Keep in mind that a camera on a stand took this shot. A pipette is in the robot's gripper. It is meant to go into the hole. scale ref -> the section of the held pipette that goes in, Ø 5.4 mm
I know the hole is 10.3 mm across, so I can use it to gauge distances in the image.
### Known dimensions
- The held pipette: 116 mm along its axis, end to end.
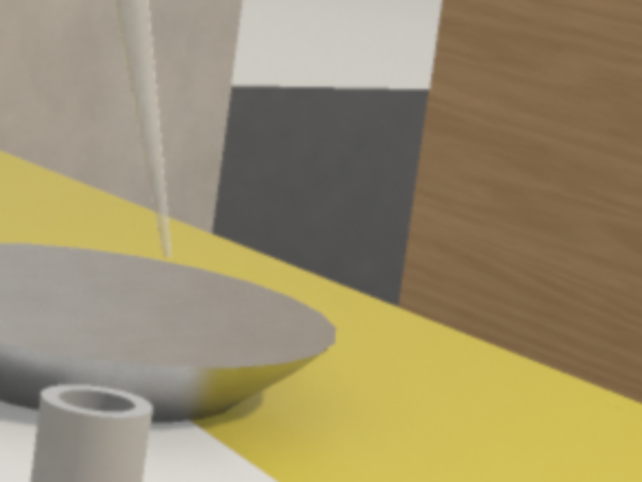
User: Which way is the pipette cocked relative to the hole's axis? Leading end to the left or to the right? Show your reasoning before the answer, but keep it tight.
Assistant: Leading end at (167, 256)
30 mm back along its center line: (135, 29)
If it were straight, that would be at (197, 29)
The difference has a component of 61.8 px to the left
At about 7.68 px/mm, that's 61.8 / 7.68 = 8.0 mm
Its tail end leans asin(8.0 / 30) = 15° that way, so its leading end points to the right
Answer: Right
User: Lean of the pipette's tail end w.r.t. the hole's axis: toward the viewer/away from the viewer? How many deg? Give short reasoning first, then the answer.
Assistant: If it were straight, the pipette would be seen about 78° from end-on
It's seen about 91° from end-on
Its tail end leans 91 - 78 = 13° away from the viewer, so its leading end points toward the viewer
Answer: Away, 13°
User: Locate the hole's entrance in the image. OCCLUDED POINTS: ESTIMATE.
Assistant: (96, 400)
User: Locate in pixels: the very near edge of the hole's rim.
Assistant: (95, 410)
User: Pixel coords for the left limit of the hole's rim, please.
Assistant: (58, 395)
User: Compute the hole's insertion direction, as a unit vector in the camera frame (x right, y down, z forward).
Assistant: [-0.13, 0.99, 0.11]
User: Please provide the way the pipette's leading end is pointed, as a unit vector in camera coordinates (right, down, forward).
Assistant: [0.14, 0.98, -0.13]
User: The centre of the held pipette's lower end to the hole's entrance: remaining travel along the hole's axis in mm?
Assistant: 20.5 mm
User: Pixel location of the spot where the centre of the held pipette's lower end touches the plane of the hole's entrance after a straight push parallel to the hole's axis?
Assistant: (147, 409)
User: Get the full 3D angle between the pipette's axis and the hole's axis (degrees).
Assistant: 20°
